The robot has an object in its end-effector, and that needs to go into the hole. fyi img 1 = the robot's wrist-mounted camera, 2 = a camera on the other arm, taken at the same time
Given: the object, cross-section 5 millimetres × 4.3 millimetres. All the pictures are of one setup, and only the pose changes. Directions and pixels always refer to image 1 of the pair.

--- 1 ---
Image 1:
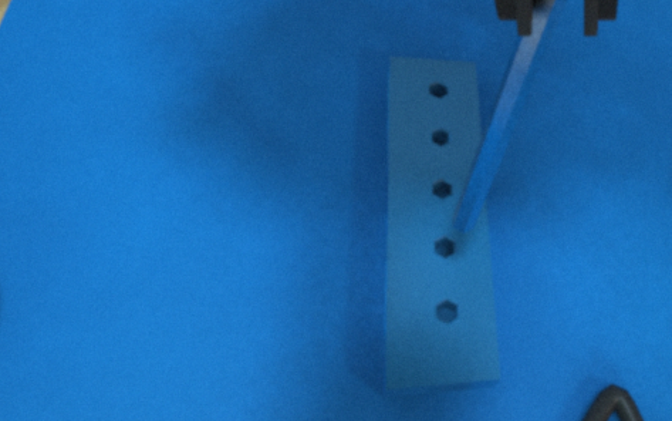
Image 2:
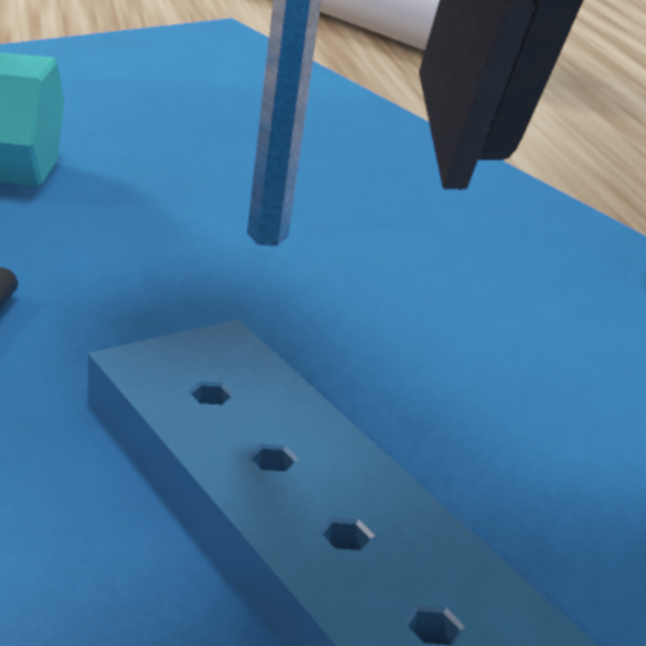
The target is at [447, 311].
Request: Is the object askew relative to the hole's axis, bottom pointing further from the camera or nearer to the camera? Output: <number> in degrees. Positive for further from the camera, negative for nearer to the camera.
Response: -8
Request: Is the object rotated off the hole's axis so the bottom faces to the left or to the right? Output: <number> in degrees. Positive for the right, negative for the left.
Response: 0
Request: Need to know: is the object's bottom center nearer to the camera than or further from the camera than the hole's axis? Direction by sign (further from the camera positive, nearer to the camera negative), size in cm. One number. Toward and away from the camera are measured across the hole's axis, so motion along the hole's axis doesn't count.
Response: 0.87
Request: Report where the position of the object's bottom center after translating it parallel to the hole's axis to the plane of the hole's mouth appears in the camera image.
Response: [445, 272]

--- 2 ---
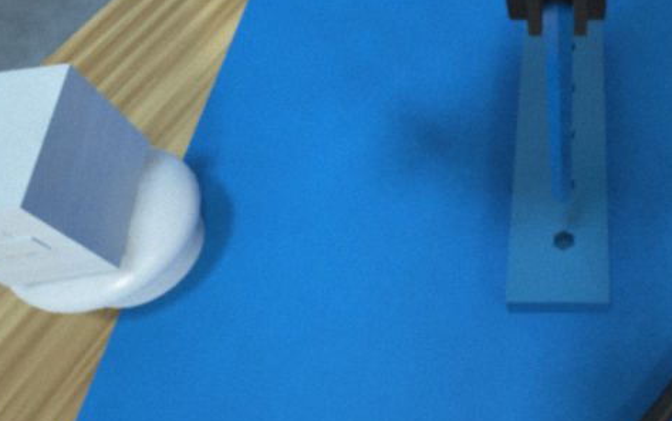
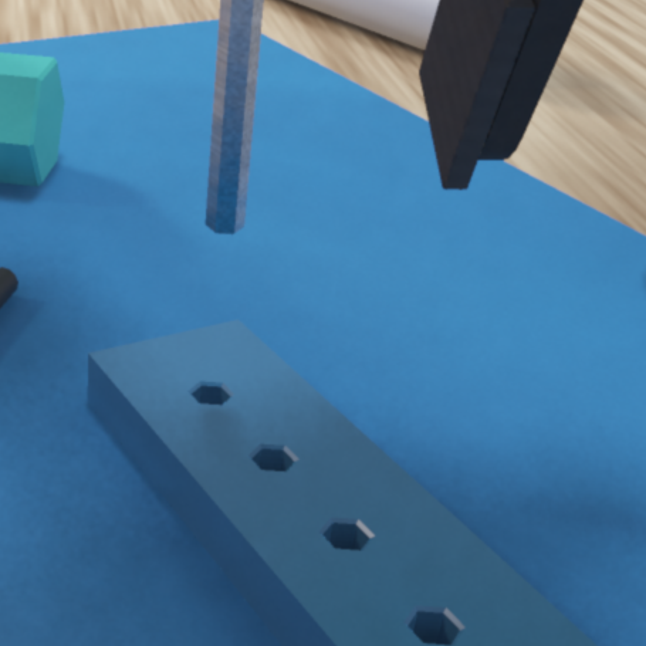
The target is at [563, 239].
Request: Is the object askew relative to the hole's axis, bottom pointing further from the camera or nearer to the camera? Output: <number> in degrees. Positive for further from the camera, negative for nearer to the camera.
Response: 0
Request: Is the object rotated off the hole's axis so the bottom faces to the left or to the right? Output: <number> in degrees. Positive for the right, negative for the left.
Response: 0
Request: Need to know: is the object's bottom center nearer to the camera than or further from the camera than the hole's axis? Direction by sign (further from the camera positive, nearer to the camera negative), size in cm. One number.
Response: 0.00
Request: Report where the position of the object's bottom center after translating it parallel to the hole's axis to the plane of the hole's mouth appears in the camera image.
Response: [563, 239]

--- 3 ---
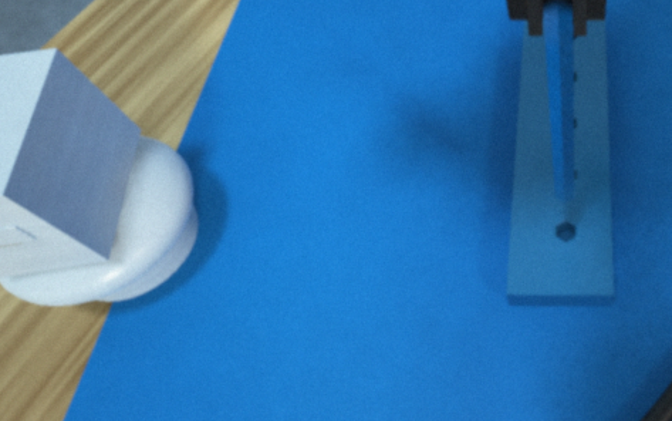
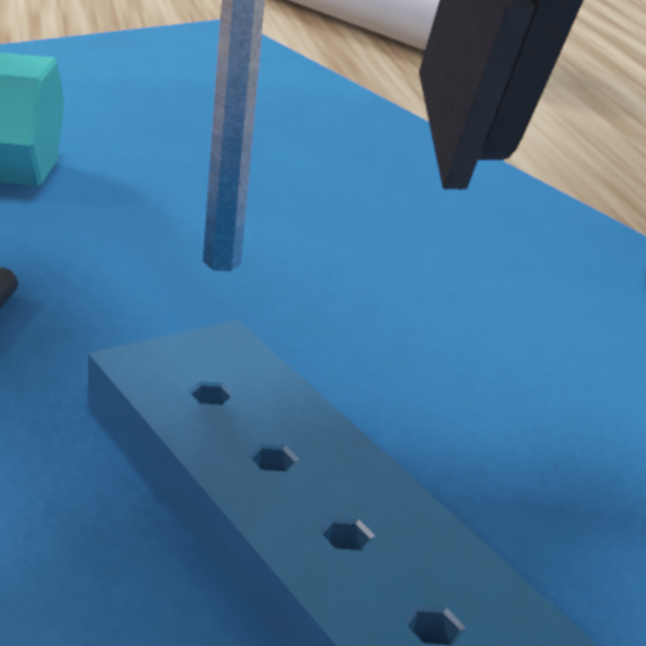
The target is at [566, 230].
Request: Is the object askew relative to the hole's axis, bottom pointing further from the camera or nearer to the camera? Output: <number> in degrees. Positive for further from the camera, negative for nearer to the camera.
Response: 0
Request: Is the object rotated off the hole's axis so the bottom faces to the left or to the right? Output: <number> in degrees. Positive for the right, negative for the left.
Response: 0
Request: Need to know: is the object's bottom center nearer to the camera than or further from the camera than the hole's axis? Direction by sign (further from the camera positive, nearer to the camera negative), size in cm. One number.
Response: 0.00
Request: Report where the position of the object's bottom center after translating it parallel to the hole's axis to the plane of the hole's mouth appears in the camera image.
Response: [566, 230]

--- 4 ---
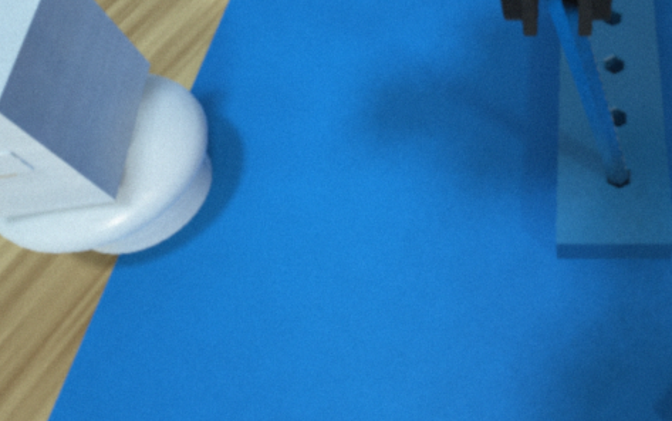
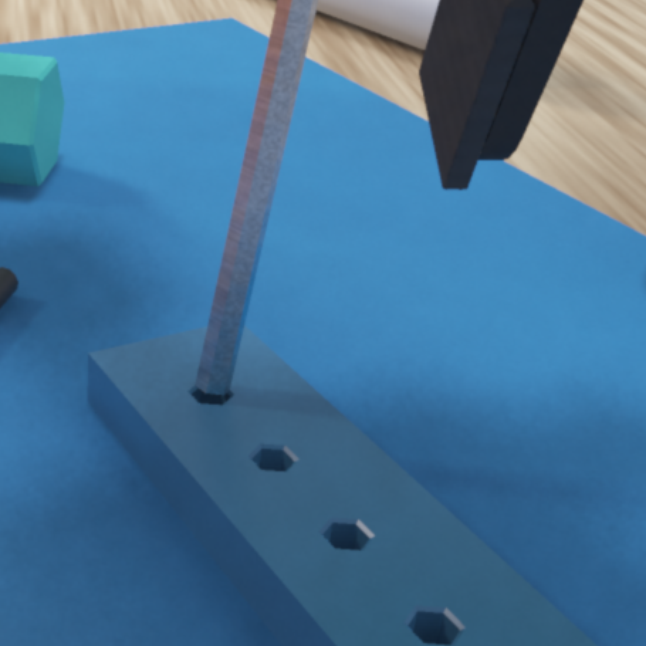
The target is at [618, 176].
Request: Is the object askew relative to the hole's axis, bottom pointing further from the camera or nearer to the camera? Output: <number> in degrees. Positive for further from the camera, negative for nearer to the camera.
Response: 5
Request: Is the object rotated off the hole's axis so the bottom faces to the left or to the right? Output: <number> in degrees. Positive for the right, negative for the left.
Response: 10
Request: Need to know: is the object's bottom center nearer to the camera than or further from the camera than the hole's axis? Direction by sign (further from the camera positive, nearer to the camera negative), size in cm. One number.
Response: -0.01
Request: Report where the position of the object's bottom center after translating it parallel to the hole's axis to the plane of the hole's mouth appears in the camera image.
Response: [618, 176]

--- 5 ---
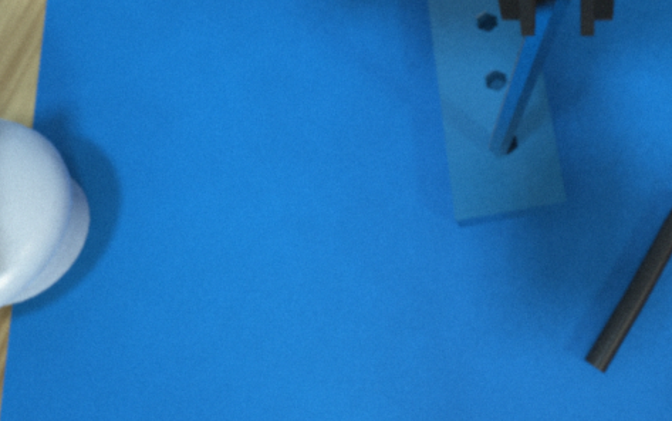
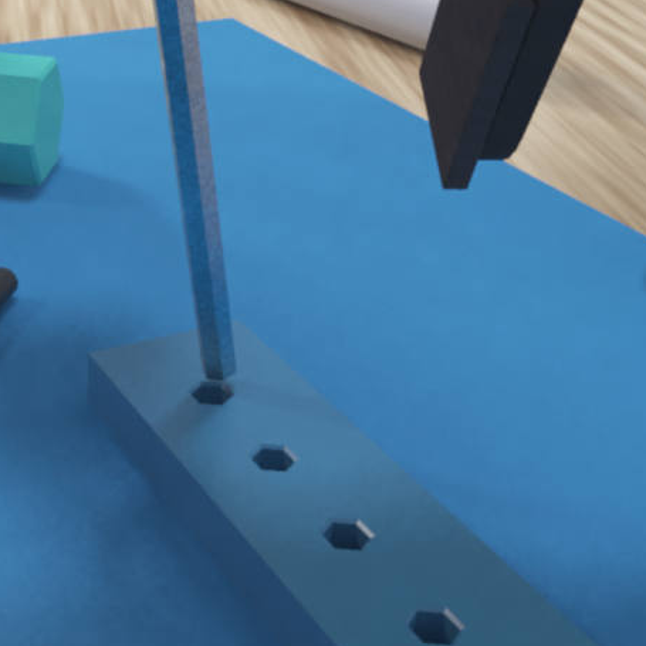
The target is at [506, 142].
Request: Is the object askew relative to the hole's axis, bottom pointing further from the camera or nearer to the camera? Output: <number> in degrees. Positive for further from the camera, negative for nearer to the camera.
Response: 0
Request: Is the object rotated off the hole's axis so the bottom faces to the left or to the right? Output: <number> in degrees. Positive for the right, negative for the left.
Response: -12
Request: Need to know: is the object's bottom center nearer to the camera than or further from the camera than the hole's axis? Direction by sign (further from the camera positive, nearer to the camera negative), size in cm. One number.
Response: -0.13
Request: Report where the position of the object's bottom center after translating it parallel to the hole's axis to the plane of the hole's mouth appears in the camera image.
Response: [498, 149]
